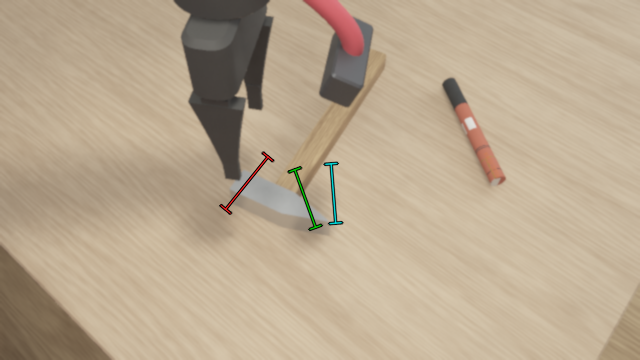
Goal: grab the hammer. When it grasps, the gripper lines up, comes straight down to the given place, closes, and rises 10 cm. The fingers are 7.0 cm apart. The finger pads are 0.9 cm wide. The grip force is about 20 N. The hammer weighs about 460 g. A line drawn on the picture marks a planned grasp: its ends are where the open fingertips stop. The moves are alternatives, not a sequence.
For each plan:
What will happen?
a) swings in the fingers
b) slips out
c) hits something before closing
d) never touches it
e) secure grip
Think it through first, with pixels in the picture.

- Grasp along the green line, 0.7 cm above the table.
Open fingertips: [294, 169] and [315, 227]
Way in: a finger hits the hammer at [323, 220].
Answer: c

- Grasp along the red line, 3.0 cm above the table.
Open fingertips: [225, 209] and [267, 156]
Way in: clear.
Between the pads: nothing. They close 0.4 cm short of it.
Answer: d
